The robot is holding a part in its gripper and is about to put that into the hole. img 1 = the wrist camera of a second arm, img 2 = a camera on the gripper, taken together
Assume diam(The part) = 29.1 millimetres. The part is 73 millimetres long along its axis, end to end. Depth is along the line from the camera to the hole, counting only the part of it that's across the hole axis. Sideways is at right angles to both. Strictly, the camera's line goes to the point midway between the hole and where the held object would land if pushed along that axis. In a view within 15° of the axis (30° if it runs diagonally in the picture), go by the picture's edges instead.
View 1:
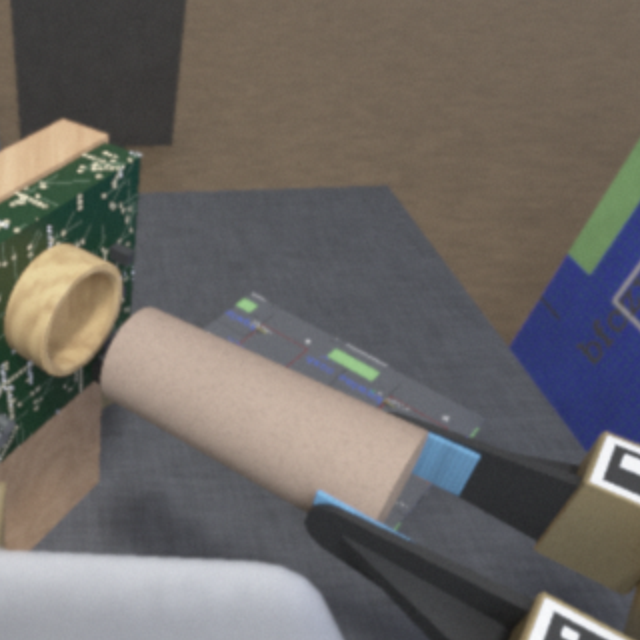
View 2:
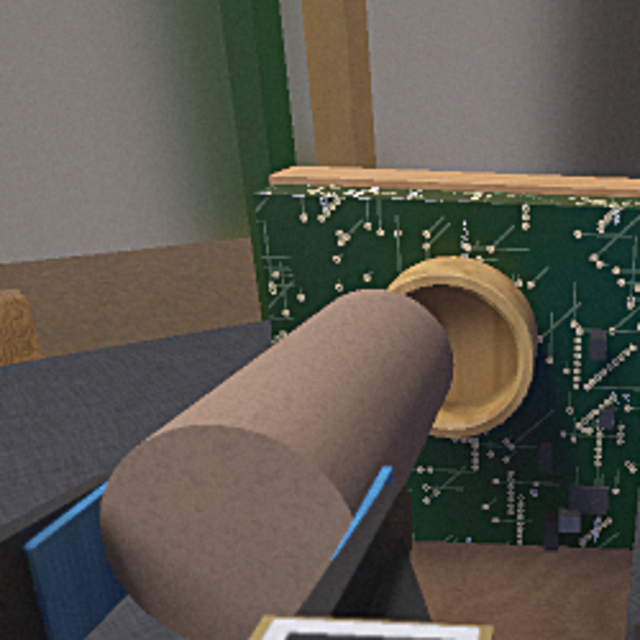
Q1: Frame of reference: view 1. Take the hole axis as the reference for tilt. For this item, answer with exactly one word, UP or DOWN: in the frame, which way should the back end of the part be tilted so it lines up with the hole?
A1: DOWN
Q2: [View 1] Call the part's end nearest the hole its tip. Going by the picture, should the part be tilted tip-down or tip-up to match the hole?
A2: tip-up
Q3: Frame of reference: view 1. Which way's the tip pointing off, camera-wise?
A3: Away from the camera.
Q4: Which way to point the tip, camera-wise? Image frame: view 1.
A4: Toward the camera.
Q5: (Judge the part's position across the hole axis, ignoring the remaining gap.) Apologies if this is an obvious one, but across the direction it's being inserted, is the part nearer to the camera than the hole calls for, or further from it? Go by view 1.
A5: nearer
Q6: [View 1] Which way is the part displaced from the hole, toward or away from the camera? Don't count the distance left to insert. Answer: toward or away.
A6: toward
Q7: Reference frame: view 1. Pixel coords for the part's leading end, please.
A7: (133, 354)
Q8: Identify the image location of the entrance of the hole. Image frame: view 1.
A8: (84, 321)
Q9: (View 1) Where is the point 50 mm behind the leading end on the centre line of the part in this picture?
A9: (299, 439)
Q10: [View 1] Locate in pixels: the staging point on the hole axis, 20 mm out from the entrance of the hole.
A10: (134, 349)
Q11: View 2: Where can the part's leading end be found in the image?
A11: (380, 362)
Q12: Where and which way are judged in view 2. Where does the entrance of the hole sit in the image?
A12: (447, 359)
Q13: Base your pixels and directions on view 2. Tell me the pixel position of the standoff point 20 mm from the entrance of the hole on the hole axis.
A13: (433, 392)
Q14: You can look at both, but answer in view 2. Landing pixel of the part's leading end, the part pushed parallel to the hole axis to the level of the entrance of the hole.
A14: (405, 323)
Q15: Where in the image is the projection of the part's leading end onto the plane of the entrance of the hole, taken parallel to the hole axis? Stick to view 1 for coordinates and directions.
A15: (65, 315)
